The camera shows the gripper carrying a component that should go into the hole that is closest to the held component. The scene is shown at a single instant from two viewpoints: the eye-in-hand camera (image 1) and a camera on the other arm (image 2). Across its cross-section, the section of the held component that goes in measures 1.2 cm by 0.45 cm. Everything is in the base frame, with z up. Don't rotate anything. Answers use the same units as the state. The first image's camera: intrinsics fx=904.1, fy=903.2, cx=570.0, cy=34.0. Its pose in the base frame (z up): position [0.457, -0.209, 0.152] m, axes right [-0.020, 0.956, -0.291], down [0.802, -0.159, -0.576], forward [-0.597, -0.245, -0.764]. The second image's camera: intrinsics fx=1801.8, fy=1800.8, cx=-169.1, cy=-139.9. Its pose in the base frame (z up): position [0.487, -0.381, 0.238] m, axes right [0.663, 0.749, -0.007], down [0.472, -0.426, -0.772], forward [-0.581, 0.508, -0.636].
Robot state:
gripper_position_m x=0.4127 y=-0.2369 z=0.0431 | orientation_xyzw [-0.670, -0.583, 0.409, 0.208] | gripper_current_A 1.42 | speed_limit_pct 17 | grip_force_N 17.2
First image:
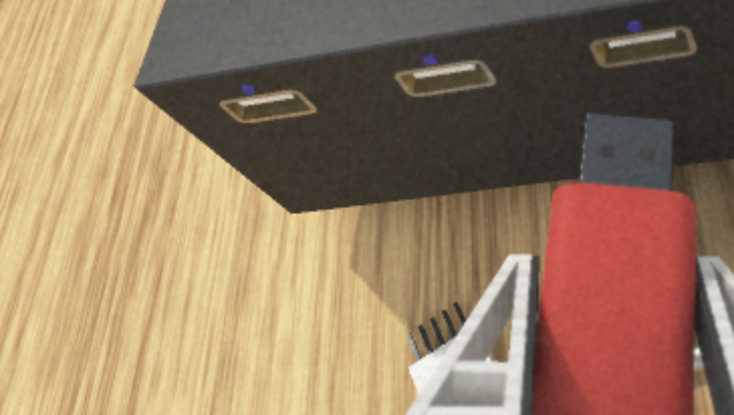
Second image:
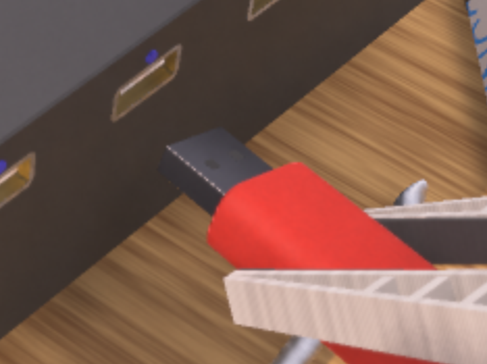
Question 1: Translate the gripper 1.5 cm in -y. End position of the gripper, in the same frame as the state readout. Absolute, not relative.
x=0.4127 y=-0.2519 z=0.0431
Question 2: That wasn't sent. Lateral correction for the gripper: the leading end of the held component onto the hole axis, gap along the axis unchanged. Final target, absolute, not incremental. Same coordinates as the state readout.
x=0.4127 y=-0.2340 z=0.0458
